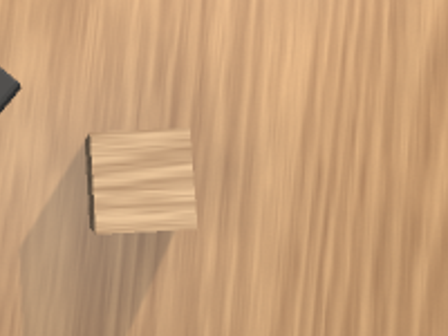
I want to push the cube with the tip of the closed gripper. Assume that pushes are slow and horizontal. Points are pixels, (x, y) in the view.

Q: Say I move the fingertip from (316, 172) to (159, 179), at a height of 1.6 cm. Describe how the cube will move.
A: It slides along with almost no turn.
